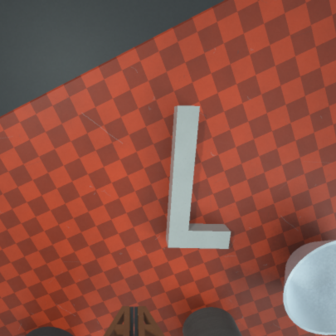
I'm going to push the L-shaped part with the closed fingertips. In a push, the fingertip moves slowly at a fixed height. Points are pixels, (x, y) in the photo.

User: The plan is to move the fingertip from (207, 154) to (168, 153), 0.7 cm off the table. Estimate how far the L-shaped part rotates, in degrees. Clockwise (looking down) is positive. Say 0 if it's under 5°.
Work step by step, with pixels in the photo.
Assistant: In the photo, it goes mostly left.
The center of mass is at (187, 194).
The push's line passes above the center of mass.
Pushing left, above the center of mass, turns it counterclockwise.
Answer: -23
